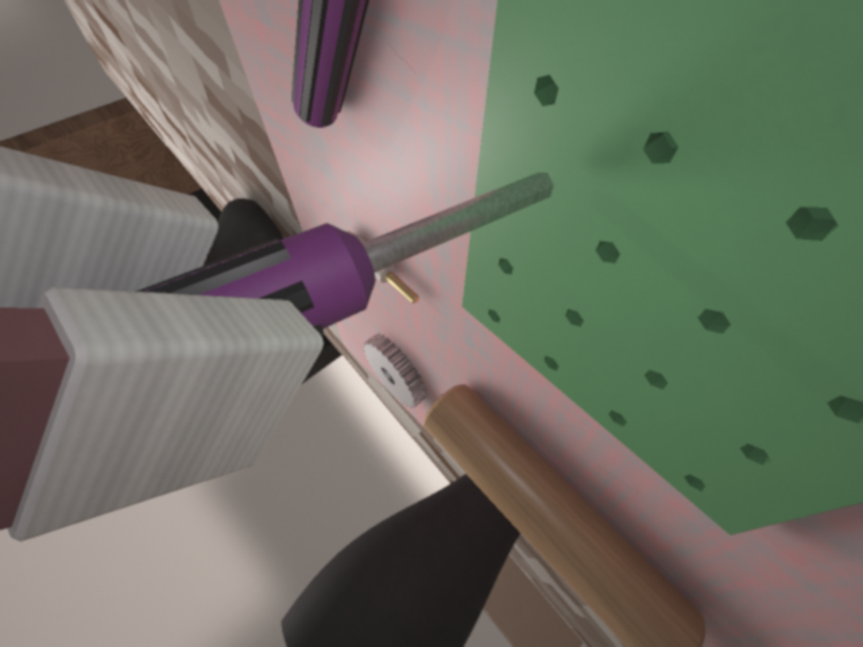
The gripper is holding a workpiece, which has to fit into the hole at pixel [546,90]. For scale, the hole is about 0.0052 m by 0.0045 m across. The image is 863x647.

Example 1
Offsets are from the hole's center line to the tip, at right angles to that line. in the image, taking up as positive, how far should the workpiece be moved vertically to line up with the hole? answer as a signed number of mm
+13.1 mm
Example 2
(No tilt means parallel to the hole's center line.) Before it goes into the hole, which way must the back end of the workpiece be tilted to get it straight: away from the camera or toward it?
The back end must be tilted 7° toward the camera.
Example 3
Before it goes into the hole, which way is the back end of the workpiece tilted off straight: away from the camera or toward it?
The back end is tilted 7° away from the camera.
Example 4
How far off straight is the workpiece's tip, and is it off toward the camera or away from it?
7°, toward the camera
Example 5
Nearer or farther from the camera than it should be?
farther
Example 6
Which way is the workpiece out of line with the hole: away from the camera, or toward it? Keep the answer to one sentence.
It is out of line away from the camera.
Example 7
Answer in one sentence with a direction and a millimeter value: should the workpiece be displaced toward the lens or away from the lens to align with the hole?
It should be displaced 3.9 mm toward the lens.
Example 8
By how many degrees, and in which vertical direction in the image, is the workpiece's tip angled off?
9° down
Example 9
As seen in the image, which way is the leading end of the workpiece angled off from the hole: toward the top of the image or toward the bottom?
bottom
